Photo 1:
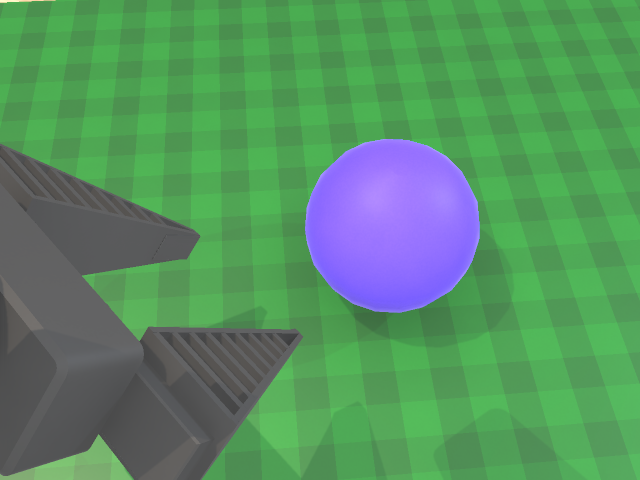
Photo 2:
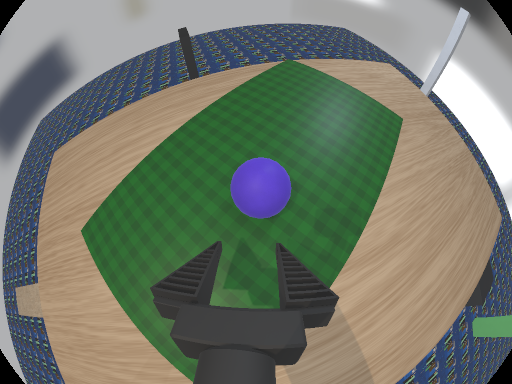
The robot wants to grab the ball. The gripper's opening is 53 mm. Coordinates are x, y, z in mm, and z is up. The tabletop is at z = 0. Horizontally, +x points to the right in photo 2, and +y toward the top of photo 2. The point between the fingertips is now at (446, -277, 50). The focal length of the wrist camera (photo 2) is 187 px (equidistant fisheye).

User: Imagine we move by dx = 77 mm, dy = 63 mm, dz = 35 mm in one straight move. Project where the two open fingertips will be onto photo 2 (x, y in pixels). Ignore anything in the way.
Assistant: (301, 171) and (351, 174)

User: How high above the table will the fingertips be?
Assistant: 85 mm

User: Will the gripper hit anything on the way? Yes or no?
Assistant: No

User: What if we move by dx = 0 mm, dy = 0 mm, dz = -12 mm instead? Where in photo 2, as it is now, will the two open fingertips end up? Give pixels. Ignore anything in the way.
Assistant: (224, 247) and (274, 249)

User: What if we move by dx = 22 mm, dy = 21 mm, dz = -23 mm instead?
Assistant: (245, 231) and (292, 231)

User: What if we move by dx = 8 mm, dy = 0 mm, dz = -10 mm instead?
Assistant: (231, 247) and (282, 248)

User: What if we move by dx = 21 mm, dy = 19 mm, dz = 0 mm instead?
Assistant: (243, 227) and (295, 228)

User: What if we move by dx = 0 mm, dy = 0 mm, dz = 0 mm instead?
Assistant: (222, 245) and (275, 247)
